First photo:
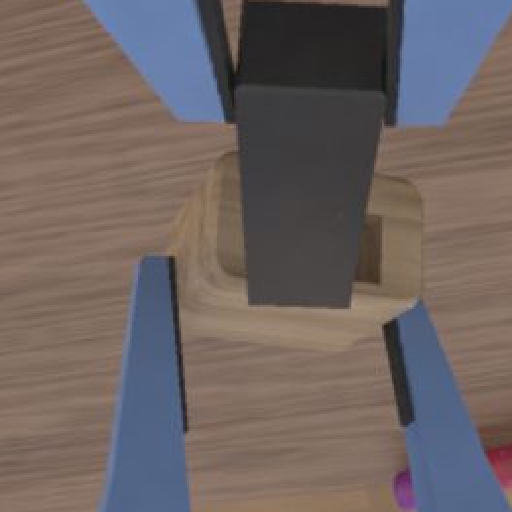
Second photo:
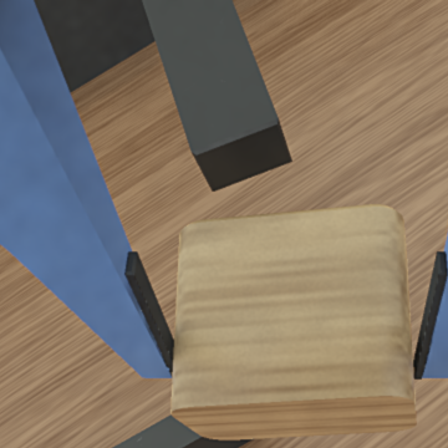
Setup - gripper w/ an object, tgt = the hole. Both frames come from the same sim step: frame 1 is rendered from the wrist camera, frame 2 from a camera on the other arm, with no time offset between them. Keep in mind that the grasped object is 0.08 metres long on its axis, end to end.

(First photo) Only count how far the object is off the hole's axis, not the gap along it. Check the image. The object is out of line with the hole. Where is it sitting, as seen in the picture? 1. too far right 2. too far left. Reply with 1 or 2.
2
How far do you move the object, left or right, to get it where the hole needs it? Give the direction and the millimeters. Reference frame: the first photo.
11.6 mm right
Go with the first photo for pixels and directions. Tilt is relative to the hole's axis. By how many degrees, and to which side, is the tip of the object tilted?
18° to the right
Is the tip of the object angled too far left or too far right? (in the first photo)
Too far right
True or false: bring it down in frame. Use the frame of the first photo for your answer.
False
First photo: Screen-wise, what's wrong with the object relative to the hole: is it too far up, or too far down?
It's too far down on the screen.
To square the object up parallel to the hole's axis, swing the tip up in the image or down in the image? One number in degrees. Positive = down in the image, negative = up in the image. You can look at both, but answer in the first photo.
-3
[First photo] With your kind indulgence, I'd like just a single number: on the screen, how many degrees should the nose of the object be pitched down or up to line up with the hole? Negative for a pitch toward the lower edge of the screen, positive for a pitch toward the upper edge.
+3°
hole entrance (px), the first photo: (336, 242)
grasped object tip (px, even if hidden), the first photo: (300, 273)
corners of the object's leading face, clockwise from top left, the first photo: (256, 240), (347, 244), (345, 307), (252, 303)
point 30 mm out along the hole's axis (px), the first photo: (395, 191)
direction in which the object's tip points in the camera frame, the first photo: [-0.08, 0.48, 0.87]
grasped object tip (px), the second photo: (244, 159)
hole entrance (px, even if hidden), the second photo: (309, 234)
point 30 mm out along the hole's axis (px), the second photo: (308, 116)
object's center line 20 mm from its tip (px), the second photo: (219, 88)
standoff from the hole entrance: 12.1 mm
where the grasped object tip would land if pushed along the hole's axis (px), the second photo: (243, 211)
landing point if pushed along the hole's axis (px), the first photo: (280, 291)
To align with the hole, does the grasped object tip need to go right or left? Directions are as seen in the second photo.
right
